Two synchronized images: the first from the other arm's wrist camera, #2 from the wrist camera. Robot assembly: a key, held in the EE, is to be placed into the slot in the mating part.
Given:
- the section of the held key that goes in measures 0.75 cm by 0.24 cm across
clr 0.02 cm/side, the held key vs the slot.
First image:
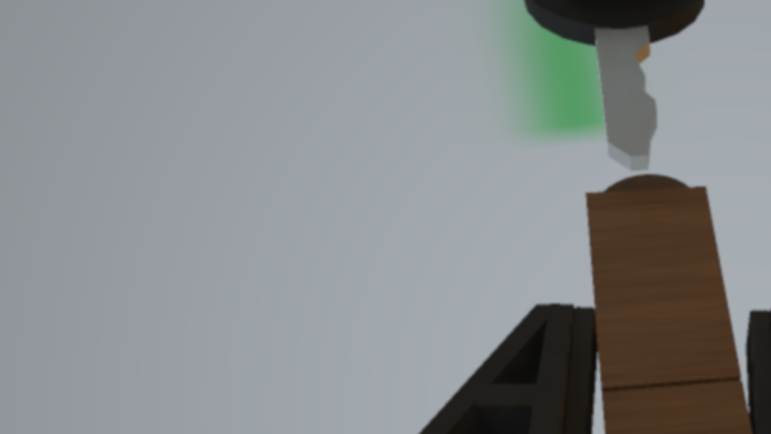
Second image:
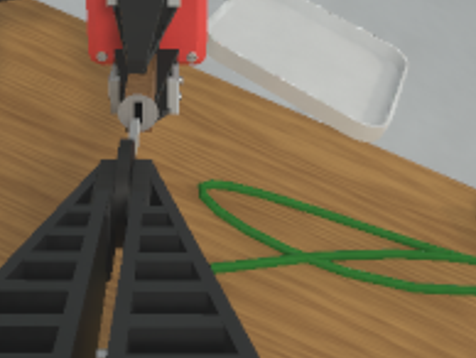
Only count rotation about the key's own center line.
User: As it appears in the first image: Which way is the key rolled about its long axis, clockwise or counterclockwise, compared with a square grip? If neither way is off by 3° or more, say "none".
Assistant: none
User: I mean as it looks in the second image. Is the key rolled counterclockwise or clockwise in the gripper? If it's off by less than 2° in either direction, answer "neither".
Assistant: neither
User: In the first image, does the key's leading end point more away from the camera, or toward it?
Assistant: toward
